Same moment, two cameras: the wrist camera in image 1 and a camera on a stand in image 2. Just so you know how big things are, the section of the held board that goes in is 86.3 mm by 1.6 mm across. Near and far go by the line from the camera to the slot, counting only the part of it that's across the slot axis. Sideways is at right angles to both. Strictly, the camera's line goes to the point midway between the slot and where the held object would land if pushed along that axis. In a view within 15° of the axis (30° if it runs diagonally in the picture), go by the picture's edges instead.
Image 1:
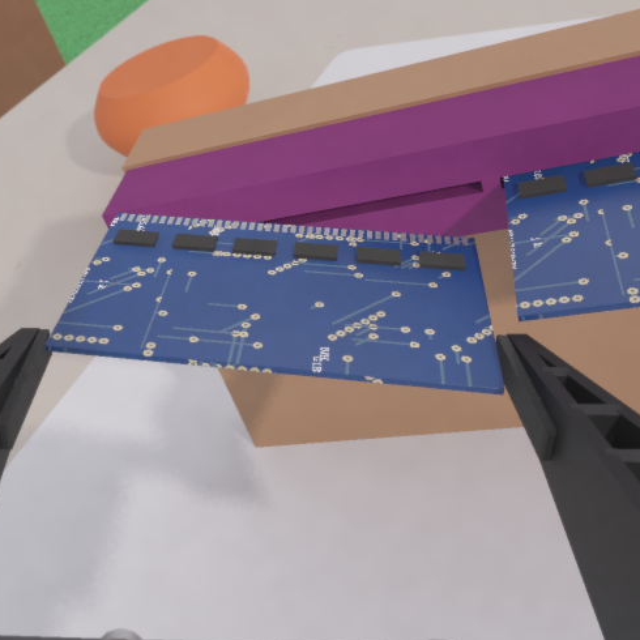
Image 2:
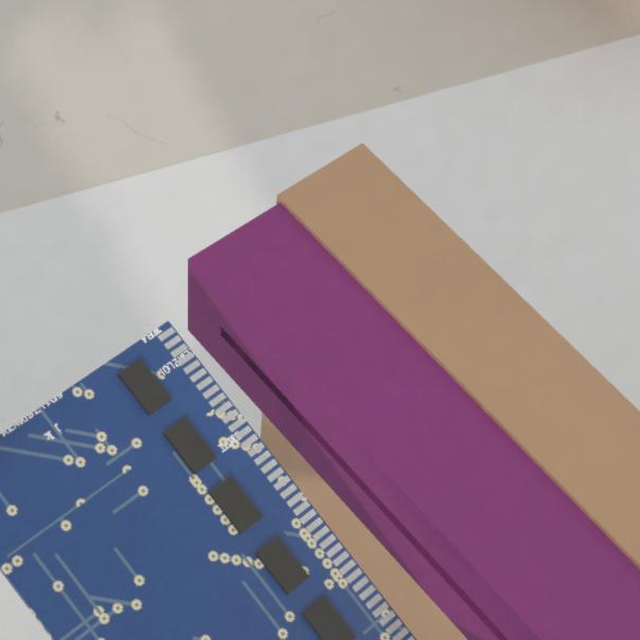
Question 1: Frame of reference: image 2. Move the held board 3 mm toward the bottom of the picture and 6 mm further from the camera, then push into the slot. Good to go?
No. Tilt the held board's back end 3° toward the top of the picture and 7° further from the camera, pivoting on its leading end. Twist it 19° anticlockwise, as seen from its back end. Then make that move, and guide it straight in.
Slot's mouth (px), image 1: [306, 218]
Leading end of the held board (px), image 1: [290, 227]
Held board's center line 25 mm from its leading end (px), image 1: [280, 282]
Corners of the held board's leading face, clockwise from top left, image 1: [125, 212], [465, 236], [464, 242], [126, 218]
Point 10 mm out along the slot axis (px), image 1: [301, 241]
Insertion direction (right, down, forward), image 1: [0.21, -0.61, 0.76]
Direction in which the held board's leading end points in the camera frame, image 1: [0.16, -0.53, 0.83]
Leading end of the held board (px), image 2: [305, 499]
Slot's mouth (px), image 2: [357, 479]
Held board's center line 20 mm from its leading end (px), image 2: [228, 559]
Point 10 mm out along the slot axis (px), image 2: [317, 507]
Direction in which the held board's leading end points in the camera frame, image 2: [0.70, -0.48, 0.52]
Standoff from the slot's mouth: 13 mm
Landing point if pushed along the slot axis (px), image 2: [358, 461]
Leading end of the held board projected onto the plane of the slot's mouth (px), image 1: [297, 197]
